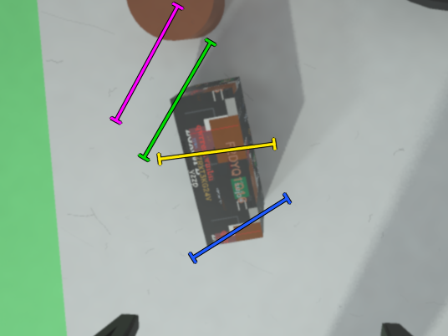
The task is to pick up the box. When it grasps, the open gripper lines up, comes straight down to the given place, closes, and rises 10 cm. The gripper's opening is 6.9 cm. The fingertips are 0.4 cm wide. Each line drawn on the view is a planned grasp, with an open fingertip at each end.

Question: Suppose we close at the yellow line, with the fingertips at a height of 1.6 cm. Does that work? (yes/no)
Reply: yes
